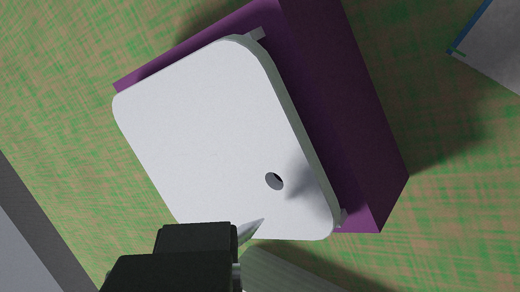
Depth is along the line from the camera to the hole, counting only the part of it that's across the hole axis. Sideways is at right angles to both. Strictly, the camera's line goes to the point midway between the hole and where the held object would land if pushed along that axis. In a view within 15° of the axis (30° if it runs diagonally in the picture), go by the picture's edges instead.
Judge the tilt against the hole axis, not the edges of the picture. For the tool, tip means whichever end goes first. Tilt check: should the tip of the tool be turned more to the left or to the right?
left
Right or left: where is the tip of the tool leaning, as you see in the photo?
right
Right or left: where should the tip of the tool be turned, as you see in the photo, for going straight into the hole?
left
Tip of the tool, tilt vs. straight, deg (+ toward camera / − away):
7°
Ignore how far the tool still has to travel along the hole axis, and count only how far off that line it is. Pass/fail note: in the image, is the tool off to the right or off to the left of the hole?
Off to the right
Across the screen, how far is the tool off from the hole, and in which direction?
5.6 mm to the right
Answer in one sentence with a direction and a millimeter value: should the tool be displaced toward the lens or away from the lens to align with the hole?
It should be displaced 9.1 mm toward the lens.
